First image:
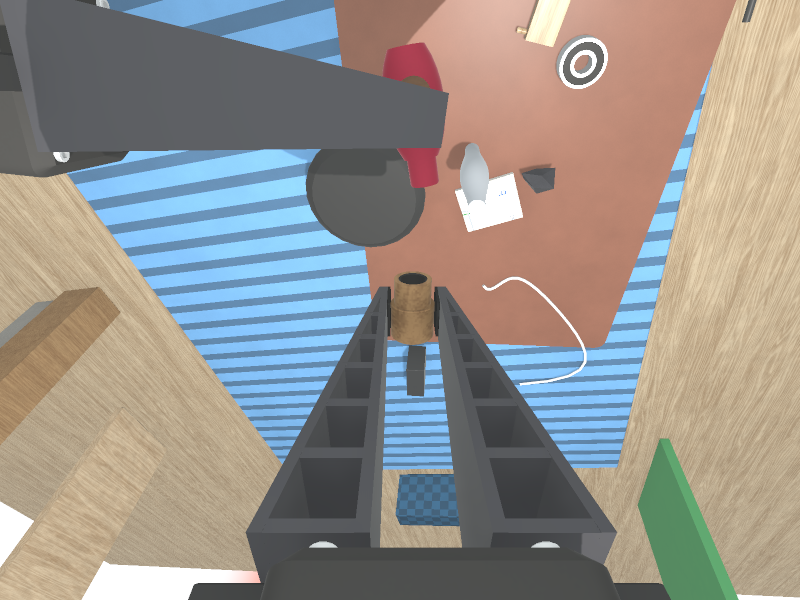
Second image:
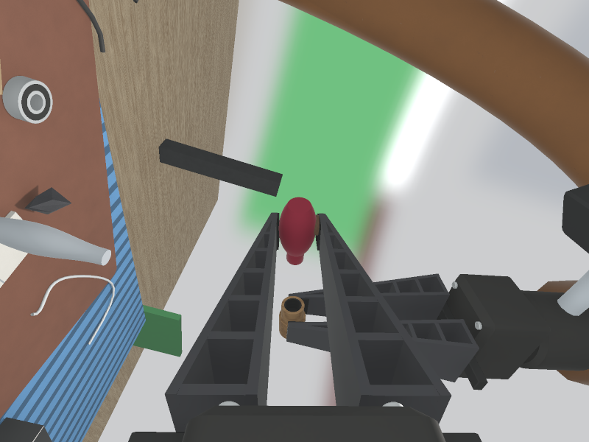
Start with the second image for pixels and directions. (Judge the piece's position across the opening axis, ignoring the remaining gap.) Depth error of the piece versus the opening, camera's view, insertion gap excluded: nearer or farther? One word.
farther
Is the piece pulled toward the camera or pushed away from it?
pushed
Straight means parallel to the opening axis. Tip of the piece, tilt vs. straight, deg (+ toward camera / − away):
-10°
